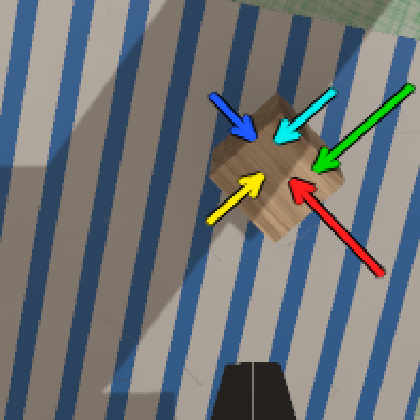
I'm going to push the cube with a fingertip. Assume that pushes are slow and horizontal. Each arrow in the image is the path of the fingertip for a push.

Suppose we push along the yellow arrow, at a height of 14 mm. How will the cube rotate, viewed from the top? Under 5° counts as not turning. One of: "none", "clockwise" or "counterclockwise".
none
